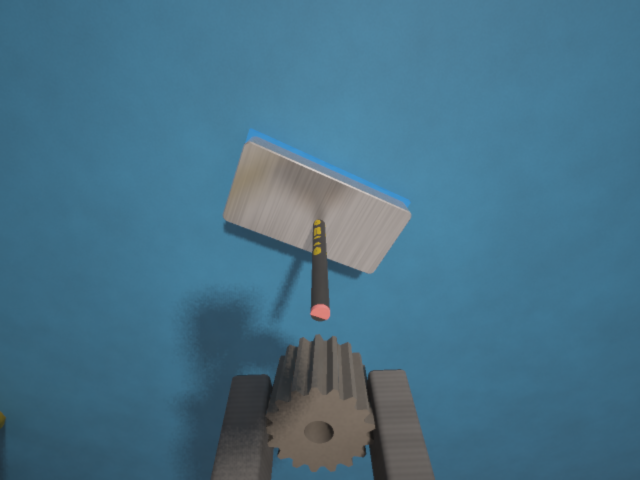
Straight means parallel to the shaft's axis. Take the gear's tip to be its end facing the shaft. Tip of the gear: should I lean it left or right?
Left.
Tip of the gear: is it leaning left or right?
Right.
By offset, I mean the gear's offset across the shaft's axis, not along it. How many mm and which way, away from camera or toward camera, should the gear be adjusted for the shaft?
6.0 mm toward the camera.
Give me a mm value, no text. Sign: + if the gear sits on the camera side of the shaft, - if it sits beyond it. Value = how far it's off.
-6.0
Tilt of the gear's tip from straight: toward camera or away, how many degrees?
Away, 13.6°
